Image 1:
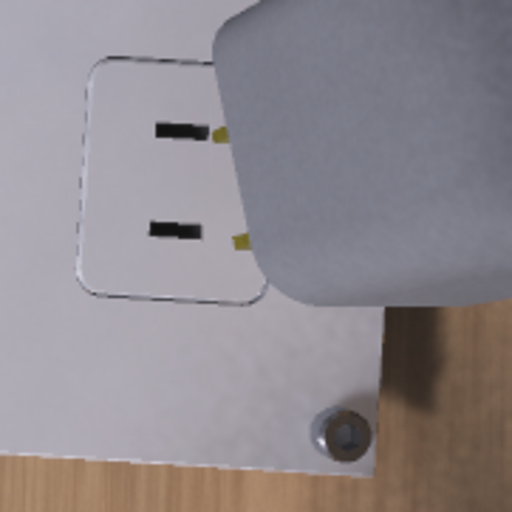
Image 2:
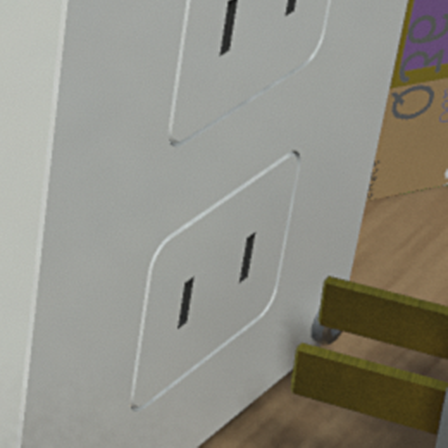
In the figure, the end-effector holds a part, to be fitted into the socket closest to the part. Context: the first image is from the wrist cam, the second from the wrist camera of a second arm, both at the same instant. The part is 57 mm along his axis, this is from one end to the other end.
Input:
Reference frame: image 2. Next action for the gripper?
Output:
Tilt the part's tail end 13° toward the bottom of the picture and 13° nearer to the camera, pivoting on its tip. Turn it 4° clockwise, as seen from its tail end. Shift the part 1 mm toward the top of the picture. Then push it straight in.
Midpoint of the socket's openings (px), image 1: (179, 180)
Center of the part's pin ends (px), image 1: (247, 190)
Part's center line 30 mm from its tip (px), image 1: (441, 122)
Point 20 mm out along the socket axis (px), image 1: (287, 197)
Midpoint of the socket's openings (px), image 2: (217, 279)
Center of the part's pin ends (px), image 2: (307, 332)
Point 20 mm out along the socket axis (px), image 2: (372, 360)
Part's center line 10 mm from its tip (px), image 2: (399, 357)
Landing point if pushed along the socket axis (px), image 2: (216, 285)
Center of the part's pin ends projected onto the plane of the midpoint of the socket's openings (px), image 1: (184, 181)
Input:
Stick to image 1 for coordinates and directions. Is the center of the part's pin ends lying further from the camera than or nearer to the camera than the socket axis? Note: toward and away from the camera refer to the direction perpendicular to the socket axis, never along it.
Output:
Further
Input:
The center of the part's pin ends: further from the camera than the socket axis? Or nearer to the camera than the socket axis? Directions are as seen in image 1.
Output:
Further
